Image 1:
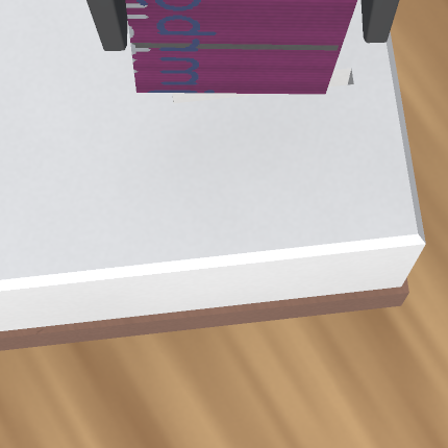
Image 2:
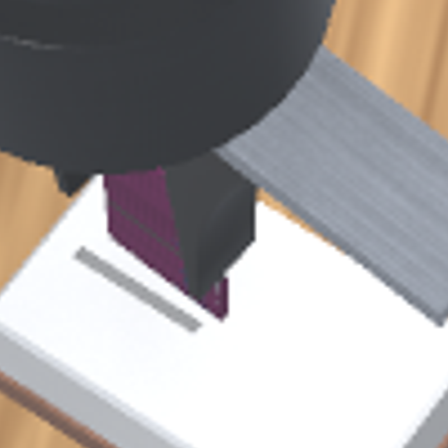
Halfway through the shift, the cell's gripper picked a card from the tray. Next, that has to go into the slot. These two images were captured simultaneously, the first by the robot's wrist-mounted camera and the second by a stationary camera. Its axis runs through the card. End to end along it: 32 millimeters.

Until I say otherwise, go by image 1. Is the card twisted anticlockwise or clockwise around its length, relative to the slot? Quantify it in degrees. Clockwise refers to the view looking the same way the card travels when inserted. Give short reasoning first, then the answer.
Across its bottom, its midline runs from (136, 85) to (325, 87)
Matched to the slot, that would run from (136, 94) to (324, 78)
So it's rolled about 6° clockwise
Final answer: 6 degrees clockwise
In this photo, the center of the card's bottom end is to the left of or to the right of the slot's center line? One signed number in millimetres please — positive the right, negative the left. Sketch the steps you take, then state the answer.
Bottom at (231, 86), slot at (262, 85)
Gap along the axis ≈ 5.6 mm
Pushed straight in, it lands at (231, 109)
Its miss has a component of 30.7 px to the left
Scale that way ≈ 7.49 px/mm
Offset = 30.7 / 7.49 = 4.1 mm
Final answer: -4.1
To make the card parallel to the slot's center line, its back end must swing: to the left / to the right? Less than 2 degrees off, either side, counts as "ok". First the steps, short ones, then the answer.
Bottom at (231, 86)
10 mm back along its center line: (235, 46)
If it were straight, that would be at (231, 39)
The difference has a component of 4.8 px to the right
At about 8.62 px/mm, that's 4.8 / 8.62 = 0.6 mm
Its back end leans asin(0.6 / 10) = 3° that way, so its bottom points to the left
Final answer: left
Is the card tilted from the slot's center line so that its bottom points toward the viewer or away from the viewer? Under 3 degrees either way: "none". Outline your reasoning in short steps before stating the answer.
If it were straight, the card would be seen about 31° from end-on
It's seen about 26° from end-on
Its back end leans 31 - 26 = 5° toward the viewer, so its bottom points away from the viewer
Final answer: away
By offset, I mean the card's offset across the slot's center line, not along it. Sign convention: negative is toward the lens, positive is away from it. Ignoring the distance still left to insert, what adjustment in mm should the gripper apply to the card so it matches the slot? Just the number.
3.5
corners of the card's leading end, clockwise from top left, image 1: (136, 77), (324, 79), (325, 95), (136, 93)
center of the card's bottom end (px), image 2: (168, 275)
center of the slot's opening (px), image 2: (137, 289)
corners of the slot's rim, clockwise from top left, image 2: (81, 245), (203, 323), (194, 334), (72, 256)
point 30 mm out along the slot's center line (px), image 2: (124, 205)
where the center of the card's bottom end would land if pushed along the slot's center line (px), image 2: (171, 290)
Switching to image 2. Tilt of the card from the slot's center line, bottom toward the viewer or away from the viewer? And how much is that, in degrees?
5 degrees toward
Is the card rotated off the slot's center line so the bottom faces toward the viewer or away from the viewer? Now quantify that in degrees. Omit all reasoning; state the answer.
5 degrees toward
